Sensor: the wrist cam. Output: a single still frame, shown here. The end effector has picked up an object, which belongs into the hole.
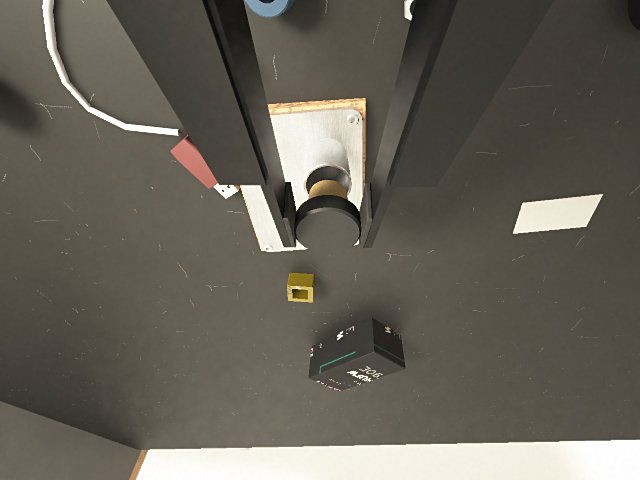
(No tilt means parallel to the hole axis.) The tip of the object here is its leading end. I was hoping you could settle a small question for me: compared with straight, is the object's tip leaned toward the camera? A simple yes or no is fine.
Yes

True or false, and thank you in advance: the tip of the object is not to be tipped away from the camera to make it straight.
False

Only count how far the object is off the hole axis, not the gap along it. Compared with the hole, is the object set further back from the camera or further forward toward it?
Further back

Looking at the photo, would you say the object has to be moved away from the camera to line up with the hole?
No

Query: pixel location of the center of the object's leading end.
[328, 195]

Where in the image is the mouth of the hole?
[327, 185]

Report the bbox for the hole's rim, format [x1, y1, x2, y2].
[305, 166, 349, 203]

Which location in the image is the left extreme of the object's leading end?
[309, 195]

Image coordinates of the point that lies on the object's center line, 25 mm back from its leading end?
[327, 231]

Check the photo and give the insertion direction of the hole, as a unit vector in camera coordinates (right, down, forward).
[-0.04, -0.67, 0.74]

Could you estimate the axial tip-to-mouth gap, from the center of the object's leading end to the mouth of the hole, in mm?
2.9 mm

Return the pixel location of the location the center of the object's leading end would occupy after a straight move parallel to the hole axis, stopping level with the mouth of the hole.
[327, 191]

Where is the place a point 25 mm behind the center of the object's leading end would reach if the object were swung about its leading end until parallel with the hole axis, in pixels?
[329, 227]

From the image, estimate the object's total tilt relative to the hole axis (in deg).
7°
